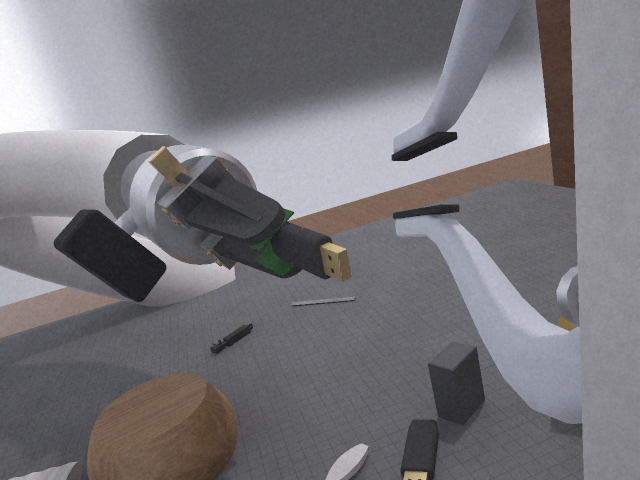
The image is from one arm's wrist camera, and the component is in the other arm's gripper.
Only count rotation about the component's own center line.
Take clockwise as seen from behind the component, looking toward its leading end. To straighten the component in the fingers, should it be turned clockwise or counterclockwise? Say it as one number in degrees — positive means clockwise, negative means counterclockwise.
+27.8

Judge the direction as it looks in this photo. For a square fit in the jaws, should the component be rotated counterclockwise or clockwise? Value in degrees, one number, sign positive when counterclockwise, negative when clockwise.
+27.8
